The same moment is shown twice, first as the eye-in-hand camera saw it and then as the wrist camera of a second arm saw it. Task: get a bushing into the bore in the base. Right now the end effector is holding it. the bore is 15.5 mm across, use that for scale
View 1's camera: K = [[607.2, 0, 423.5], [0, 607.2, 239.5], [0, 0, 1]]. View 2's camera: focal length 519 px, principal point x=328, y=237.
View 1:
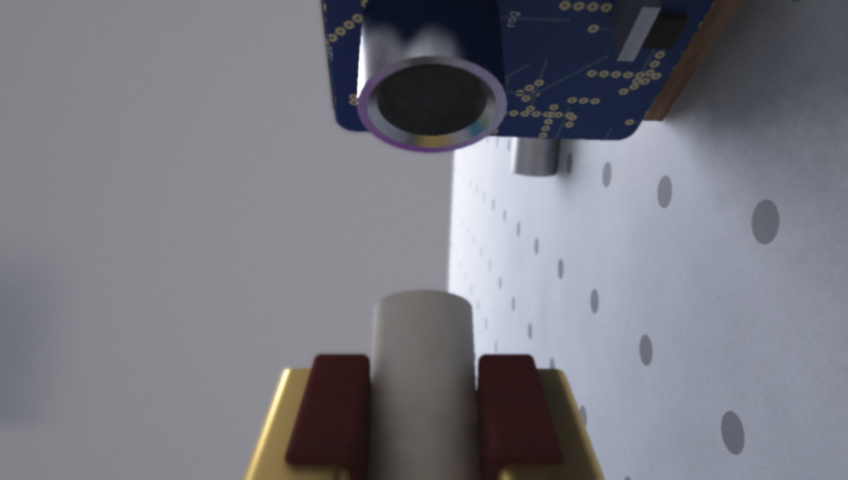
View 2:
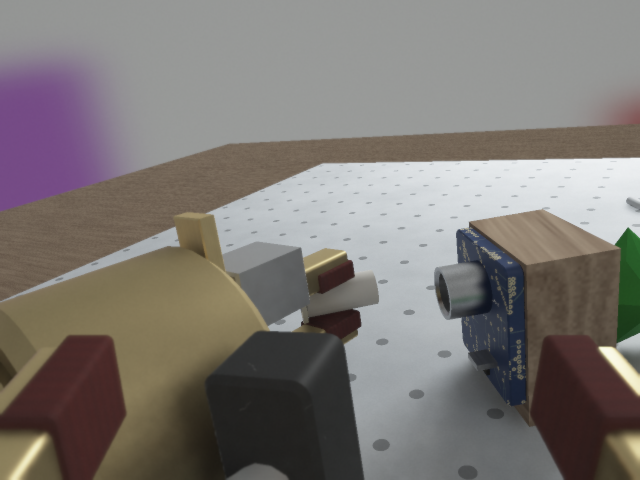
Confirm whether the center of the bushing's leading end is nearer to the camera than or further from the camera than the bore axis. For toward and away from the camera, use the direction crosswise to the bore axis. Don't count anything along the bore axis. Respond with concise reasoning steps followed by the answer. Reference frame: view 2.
View 2: tip at x=374, y=286, bore at x=442, y=293
View 1: tip at x=423, y=310, bore at x=431, y=109
Let g be the gap along the axis, d the offset away from view 2's camera, and s the offset downward in view 2
s ≈ -7.4 mm
In view 2 it looks 26.6 mm out along the axis: 0.97 g + 0.25 d = 26.6
In view 1 it looks 28.7 mm out along the axis: 0.78 g + 0.59 d - 0.23 s = 28.7
Solving: g = 23.7 mm, d = 14.4 mm
Answer: further

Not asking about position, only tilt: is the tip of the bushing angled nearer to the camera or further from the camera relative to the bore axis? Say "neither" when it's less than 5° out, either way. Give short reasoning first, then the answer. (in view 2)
If it were straight, the bushing would be seen about 82° from end-on
It's seen about 80° from end-on
Its back end leans 82 - 80 = 2° nearer to the camera, so its tip points further from the camera
Answer: neither

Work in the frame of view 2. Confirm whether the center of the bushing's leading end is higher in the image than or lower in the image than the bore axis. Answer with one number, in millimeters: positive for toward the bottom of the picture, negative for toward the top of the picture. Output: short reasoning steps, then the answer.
Tip at x=374, y=286, bore at x=442, y=293
Gap along the axis ≈ 23.8 mm
Pushed straight in, it lands at x=429, y=276
Its miss has a component of 18.4 px toward the top of the picture
Scale that way ≈ 2.49 px/mm
Offset = 18.4 / 2.49 = 7.4 mm
Answer: -7.4

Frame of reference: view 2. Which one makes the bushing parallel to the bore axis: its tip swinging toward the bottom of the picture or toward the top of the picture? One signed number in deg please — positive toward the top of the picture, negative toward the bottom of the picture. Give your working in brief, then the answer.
Tip at x=374, y=286
20 mm back along its center line: x=327, y=295
If it were straight, that would be at x=327, y=294
The difference has a component of 0.9 px toward the bottom of the picture
At about 2.43 px/mm, that's 0.9 / 2.43 = 0.4 mm
Its back end leans asin(0.4 / 20) = 1° that way, so its tip points toward the top of the picture
Answer: -1
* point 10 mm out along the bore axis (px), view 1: x=432, y=169
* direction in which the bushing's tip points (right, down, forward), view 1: [-0.01, -0.87, 0.49]
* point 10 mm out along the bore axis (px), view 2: x=417, y=297
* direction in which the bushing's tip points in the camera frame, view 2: [0.98, -0.18, 0.10]
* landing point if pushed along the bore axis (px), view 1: x=423, y=173

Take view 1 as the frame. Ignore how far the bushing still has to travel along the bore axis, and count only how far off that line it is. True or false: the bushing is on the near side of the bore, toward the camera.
False

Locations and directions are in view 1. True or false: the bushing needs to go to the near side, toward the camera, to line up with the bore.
True
